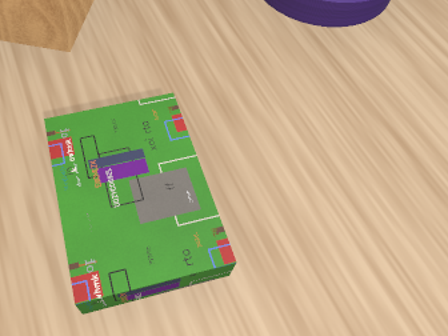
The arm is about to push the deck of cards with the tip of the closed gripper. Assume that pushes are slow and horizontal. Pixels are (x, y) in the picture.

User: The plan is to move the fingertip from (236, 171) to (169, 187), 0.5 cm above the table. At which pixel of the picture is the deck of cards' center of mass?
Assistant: (132, 193)

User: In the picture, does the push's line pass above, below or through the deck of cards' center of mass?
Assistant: Through it

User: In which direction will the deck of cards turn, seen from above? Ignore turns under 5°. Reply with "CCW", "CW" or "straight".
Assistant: straight
